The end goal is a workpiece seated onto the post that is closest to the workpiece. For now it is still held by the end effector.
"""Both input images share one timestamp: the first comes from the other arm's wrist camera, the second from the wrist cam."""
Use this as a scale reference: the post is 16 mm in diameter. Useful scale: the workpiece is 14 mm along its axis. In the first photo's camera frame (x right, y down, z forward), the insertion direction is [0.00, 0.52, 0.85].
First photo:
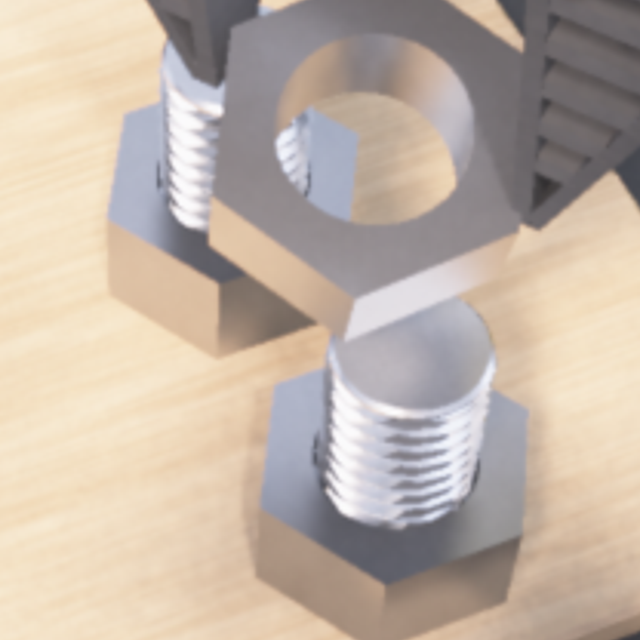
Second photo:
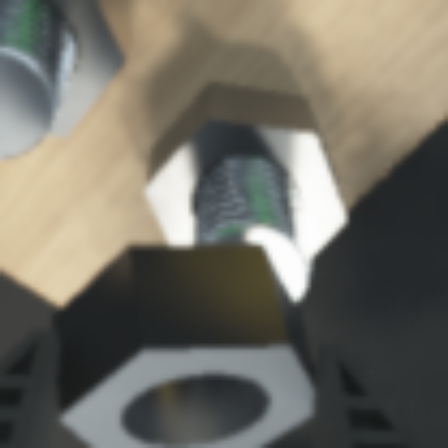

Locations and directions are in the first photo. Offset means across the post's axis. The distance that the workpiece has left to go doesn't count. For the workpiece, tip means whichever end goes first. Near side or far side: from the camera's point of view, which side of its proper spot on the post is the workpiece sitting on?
Far side

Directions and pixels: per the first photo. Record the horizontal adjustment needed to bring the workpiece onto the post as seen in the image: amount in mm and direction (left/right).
6.5 mm right

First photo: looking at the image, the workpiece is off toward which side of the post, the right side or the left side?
the left side

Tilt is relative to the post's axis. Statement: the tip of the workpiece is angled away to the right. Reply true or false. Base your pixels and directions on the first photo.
false

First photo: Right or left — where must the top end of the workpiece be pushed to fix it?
It must be pushed to the left.

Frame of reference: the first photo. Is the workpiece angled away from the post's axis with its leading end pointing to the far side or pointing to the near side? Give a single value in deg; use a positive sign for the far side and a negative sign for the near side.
22

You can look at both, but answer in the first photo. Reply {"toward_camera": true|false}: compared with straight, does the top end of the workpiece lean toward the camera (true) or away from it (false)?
{"toward_camera": true}
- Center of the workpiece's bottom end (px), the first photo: x=361, y=181
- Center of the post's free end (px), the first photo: x=412, y=346
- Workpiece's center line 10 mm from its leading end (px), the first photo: x=371, y=143
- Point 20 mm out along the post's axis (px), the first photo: x=433, y=206
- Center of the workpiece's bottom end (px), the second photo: x=178, y=310
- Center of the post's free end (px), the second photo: x=248, y=277
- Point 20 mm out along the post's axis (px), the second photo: x=251, y=377
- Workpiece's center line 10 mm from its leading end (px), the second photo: x=191, y=384
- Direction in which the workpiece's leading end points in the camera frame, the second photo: [-0.09, -0.88, 0.46]
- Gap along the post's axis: 13.7 mm
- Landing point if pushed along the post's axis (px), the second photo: x=182, y=246
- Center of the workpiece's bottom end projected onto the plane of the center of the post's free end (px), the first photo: x=351, y=277

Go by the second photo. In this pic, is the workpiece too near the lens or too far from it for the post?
Too near

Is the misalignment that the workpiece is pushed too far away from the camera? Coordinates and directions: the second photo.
No
